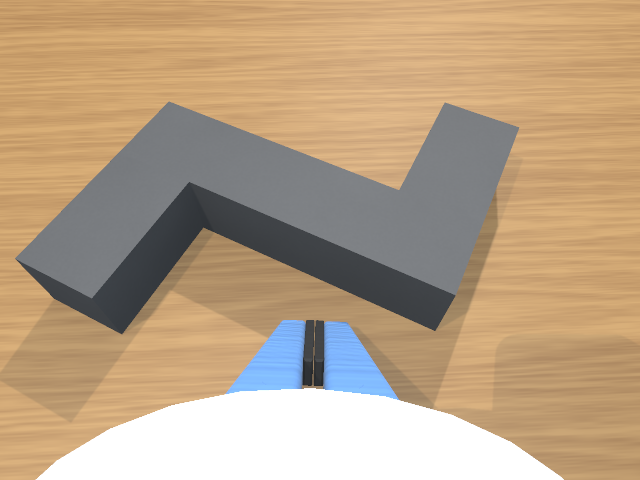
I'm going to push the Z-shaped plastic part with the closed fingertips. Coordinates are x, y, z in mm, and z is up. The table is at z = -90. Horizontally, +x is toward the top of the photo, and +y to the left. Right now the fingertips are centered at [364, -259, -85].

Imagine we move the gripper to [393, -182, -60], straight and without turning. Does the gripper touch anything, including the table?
Yes.

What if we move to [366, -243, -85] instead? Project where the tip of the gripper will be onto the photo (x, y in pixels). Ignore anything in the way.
[255, 322]

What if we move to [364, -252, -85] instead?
[287, 331]

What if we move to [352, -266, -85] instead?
[343, 374]

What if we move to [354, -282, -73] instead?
[416, 351]
